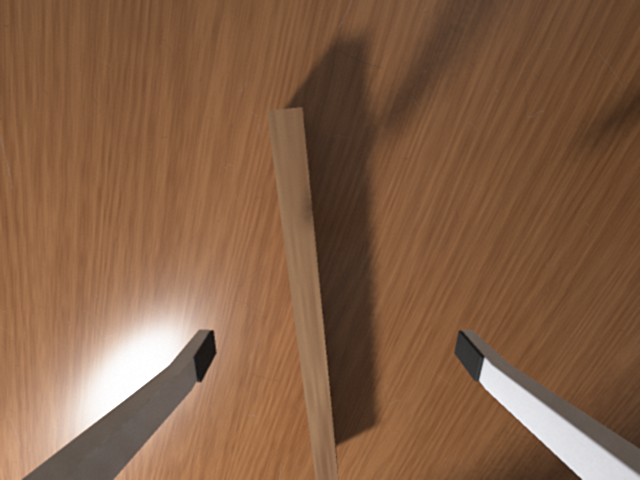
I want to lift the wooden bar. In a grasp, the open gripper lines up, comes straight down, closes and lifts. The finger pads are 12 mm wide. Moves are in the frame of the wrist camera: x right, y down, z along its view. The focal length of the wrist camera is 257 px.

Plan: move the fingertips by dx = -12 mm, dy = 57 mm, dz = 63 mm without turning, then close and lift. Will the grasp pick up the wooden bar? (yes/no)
yes

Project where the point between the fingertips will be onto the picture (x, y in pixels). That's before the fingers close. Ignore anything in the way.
(312, 389)

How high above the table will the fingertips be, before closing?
23 mm

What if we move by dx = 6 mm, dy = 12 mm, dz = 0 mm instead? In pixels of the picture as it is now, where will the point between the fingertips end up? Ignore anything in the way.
(351, 370)
